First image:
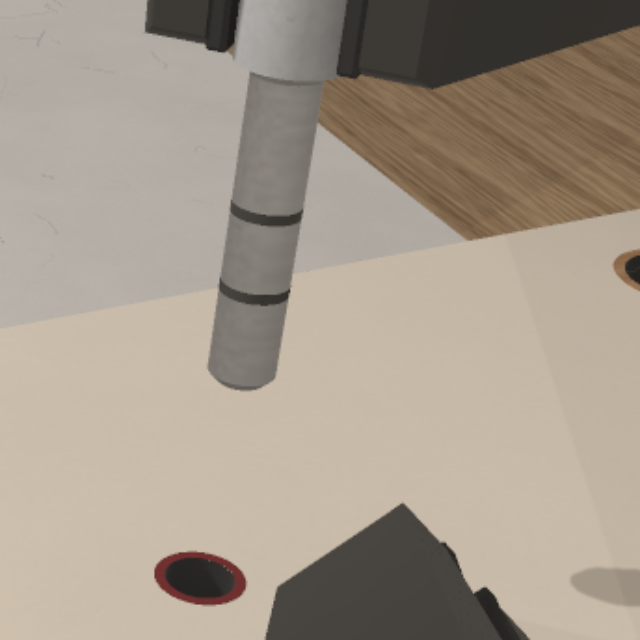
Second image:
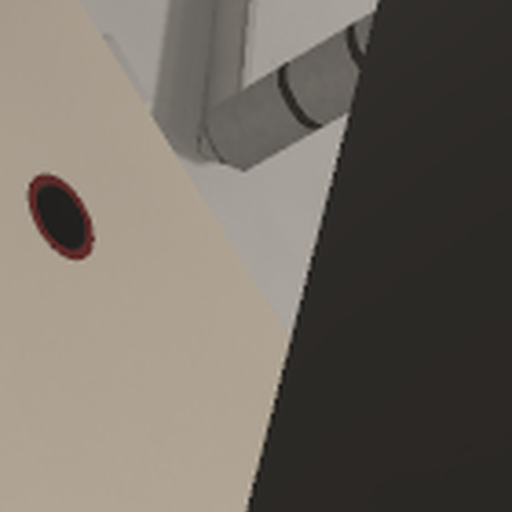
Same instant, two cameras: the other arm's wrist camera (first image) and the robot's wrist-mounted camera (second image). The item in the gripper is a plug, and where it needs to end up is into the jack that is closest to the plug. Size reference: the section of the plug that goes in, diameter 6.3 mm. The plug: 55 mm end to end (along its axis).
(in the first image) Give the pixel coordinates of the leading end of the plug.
[240, 379]
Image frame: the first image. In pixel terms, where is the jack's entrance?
[200, 578]
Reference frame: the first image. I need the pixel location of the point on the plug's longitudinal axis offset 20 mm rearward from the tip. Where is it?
[271, 175]
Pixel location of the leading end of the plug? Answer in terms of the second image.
[222, 143]
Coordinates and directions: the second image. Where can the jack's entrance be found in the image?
[61, 216]
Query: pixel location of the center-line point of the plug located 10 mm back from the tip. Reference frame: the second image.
[309, 92]
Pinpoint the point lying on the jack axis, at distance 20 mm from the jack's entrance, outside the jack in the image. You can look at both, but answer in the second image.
[219, 115]
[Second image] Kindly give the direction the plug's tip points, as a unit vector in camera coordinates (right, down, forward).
[-0.74, 0.52, 0.42]
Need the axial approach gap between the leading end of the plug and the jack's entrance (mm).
20.2
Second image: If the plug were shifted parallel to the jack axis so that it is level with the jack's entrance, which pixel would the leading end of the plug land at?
[59, 245]
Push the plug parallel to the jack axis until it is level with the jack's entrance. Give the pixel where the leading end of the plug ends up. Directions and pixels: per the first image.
[211, 560]
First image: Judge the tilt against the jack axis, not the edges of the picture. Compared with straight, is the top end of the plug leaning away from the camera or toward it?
Away
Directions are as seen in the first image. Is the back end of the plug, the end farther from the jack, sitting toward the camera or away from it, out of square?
Away from it
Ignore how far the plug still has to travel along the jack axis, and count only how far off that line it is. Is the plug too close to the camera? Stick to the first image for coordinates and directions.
No.
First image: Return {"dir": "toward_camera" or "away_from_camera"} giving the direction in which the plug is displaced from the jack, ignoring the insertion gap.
{"dir": "away_from_camera"}
